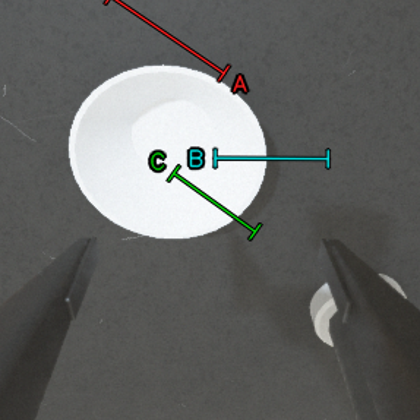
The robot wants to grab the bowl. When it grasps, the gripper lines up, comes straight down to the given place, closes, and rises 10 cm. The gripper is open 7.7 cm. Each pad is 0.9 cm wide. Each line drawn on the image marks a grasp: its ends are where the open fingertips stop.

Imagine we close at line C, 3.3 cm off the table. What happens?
It swings in the fingers, since they grip too far from its center of mass.
